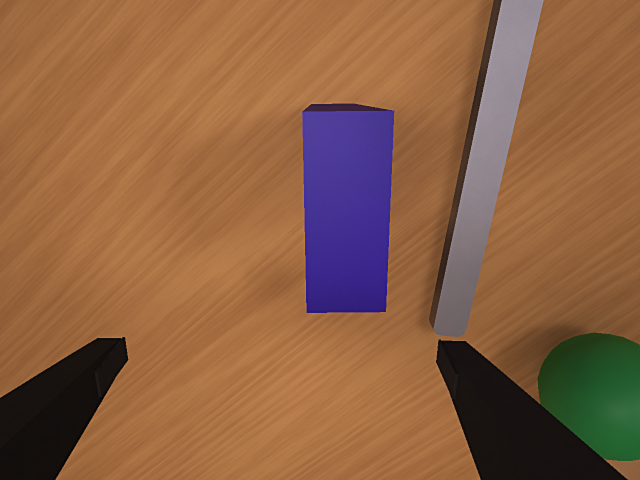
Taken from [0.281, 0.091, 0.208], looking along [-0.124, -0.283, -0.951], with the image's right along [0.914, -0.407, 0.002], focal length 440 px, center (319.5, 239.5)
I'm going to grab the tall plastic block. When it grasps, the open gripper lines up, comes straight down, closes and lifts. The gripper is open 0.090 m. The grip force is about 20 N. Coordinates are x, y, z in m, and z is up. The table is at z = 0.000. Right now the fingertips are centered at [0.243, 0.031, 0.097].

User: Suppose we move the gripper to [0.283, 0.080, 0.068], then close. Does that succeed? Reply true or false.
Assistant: true

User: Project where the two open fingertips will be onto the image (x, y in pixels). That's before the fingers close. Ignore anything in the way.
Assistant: [192, 127] and [483, 130]

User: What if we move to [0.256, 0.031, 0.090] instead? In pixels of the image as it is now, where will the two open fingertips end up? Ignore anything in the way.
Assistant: [172, 321] and [471, 324]

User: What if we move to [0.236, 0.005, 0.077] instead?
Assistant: [172, 383] and [427, 385]

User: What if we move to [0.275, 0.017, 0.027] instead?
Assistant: [272, 262] and [475, 263]

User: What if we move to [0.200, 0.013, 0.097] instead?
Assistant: [39, 445] and [325, 447]
